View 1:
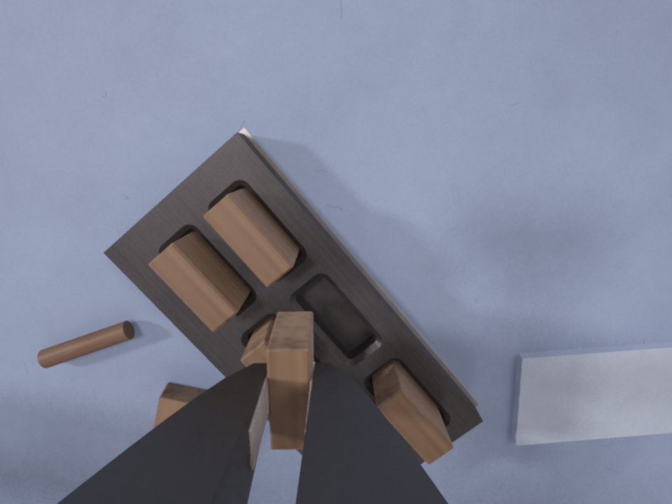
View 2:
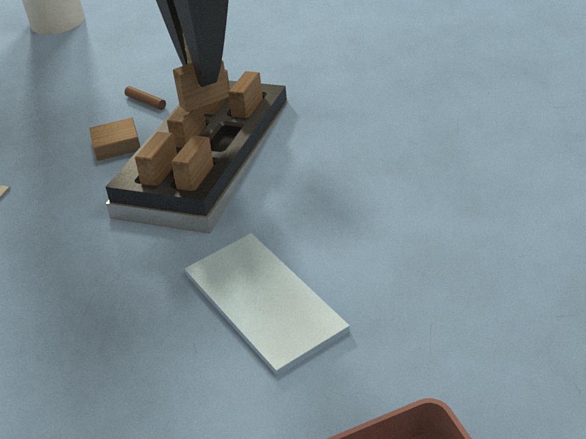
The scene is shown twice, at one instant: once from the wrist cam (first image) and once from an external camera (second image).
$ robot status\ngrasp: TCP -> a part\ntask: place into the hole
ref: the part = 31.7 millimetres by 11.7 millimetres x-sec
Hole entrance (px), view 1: (336, 320)
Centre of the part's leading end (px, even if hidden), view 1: (296, 354)
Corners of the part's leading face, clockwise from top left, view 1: (279, 312), (311, 312), (312, 394), (282, 394)
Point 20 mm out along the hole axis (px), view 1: (336, 343)
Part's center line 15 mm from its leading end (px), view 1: (293, 378)
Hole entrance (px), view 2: (222, 136)
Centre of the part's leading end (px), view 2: (204, 101)
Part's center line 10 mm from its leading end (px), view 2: (202, 88)
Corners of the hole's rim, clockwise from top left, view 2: (222, 122), (242, 124), (222, 150), (202, 148)
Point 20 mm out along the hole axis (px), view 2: (218, 110)
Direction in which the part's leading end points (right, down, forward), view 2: [0.09, 0.78, 0.62]
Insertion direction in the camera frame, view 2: [0.08, 0.80, 0.59]
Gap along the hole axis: 22 mm
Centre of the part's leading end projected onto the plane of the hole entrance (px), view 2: (209, 129)
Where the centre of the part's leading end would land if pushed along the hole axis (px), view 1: (301, 329)

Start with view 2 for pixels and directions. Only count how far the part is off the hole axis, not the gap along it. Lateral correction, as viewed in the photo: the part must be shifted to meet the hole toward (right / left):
Right

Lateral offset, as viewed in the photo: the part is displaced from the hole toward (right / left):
Left

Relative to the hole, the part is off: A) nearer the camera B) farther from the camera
B

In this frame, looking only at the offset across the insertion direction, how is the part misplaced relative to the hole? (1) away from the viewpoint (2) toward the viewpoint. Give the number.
1

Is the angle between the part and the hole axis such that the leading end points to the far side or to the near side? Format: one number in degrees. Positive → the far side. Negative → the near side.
2

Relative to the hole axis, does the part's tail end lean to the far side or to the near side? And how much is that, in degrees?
Near side, 2 degrees

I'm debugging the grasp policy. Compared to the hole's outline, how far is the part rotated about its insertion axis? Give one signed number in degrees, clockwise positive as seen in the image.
40°

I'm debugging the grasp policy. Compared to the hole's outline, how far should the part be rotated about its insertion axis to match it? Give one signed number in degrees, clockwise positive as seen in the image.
-40°

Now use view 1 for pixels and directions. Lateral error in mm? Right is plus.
-13 mm

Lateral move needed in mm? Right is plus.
13 mm
